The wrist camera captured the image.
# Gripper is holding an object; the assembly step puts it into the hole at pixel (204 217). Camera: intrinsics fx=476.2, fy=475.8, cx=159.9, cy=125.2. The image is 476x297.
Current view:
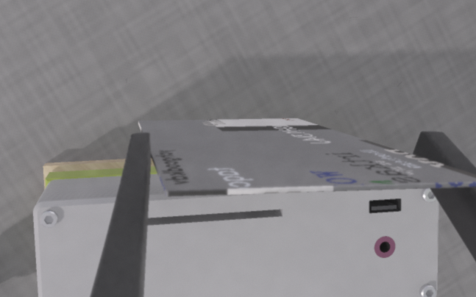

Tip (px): [218, 120]
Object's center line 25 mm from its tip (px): [237, 131]
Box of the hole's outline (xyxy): [124, 209, 282, 227]
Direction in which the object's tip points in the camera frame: [-0.10, -0.14, 0.99]
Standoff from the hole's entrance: 2.6 mm
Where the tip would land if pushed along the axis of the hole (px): [216, 120]
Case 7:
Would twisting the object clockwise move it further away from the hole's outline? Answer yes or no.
Yes
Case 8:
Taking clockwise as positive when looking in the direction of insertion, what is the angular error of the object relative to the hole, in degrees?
2°
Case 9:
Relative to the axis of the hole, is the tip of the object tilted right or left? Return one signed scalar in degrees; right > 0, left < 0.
1
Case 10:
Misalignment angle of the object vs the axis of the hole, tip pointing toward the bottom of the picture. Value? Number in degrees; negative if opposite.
-3
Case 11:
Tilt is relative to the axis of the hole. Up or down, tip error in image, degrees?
Up 3°
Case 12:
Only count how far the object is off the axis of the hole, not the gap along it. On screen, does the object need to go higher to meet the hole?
No
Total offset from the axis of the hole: 34.2 mm
